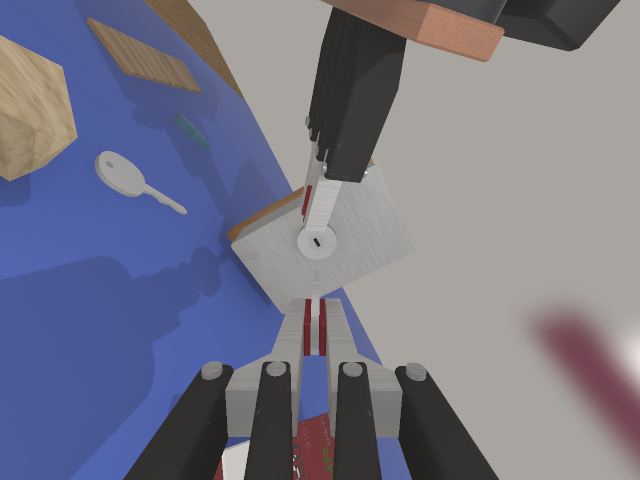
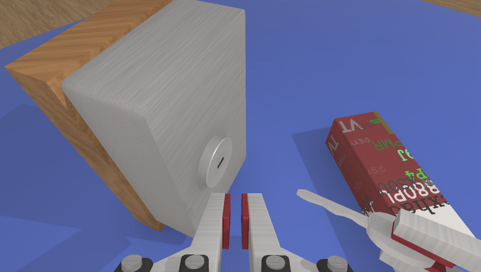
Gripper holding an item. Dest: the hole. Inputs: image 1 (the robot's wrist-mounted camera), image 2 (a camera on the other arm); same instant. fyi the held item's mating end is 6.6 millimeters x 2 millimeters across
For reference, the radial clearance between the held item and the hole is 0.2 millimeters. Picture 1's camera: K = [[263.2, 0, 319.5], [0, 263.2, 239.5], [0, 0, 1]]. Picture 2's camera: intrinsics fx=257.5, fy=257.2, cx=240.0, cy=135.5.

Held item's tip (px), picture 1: [316, 271]
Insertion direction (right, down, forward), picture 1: [-0.01, -0.39, 0.92]
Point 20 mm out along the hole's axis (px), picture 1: [316, 254]
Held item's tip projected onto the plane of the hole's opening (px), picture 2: [220, 162]
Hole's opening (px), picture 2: [220, 162]
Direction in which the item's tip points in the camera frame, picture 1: [0.00, -0.30, 0.95]
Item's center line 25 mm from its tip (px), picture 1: [316, 293]
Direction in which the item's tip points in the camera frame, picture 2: [-0.87, -0.35, 0.35]

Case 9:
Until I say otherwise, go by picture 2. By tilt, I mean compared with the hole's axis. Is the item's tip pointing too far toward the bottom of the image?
No

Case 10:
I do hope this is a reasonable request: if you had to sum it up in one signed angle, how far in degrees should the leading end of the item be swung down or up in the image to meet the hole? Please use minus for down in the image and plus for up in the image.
-3°
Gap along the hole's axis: 42 mm

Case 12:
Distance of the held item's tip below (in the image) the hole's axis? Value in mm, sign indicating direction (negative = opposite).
0

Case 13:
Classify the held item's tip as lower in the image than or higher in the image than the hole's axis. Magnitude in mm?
0 mm

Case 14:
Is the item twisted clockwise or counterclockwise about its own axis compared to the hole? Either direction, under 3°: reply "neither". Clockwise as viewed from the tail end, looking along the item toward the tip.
Clockwise
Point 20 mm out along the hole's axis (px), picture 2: [255, 175]
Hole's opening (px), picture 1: [316, 242]
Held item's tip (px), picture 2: [297, 191]
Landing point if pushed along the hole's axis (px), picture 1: [317, 242]

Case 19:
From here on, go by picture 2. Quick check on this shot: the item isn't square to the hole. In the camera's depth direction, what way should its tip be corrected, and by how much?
Toward the camera, 4°

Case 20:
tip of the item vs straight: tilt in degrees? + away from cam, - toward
+4°
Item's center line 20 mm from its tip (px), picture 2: [338, 210]

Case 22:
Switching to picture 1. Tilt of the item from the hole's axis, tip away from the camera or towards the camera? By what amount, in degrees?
5° away

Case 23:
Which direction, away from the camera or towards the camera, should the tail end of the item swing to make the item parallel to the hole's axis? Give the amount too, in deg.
5° away
